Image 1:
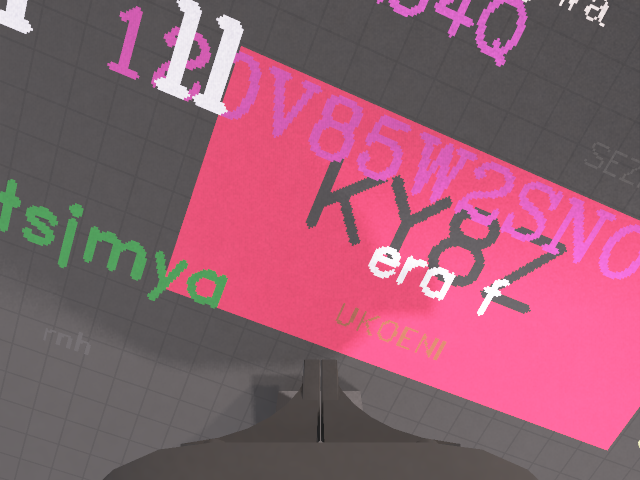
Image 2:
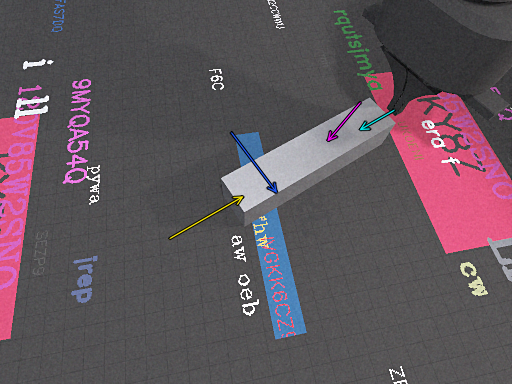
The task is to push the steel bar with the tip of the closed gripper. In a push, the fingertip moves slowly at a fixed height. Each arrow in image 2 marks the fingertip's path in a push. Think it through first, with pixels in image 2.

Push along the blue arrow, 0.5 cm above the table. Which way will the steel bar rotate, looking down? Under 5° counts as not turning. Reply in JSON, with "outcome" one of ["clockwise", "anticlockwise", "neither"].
Center of mass: [309, 159]
Path: [231, 132] to [276, 191]
Looking along the push, its line passes 3.2 cm right of the center of mass.
Pushing on the right turns it counterclockwise.
Answer: {"outcome": "anticlockwise"}
